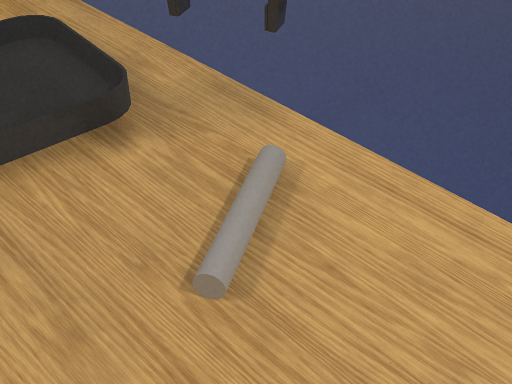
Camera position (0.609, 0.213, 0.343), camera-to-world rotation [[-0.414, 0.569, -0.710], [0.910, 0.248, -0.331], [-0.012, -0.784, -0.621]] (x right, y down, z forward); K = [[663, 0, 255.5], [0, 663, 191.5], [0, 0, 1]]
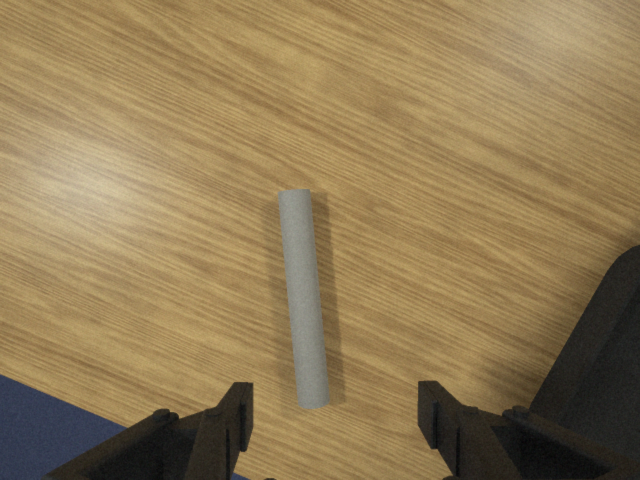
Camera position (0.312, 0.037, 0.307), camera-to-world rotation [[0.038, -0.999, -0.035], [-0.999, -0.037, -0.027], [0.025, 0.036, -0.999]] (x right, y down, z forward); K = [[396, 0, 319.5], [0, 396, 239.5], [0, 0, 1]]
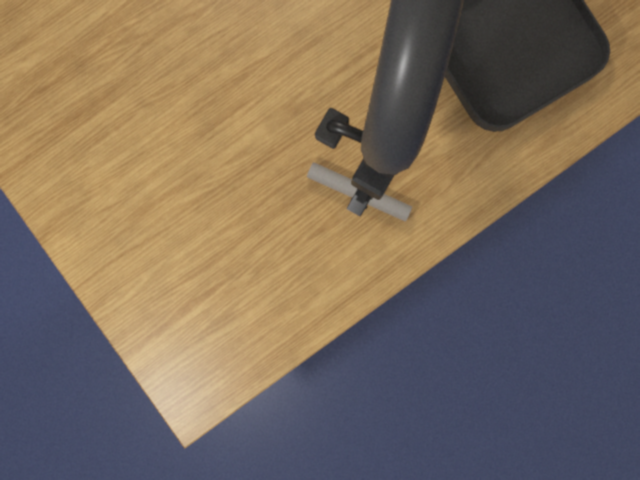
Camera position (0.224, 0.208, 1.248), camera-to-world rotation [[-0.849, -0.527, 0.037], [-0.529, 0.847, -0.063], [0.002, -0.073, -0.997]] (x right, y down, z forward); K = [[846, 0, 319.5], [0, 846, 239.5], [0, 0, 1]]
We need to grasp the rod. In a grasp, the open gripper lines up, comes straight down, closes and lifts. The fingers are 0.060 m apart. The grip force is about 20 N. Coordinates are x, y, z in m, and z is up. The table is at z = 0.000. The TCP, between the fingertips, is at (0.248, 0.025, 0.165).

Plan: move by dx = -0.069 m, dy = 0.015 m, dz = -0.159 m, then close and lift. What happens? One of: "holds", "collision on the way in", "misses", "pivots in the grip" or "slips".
holds
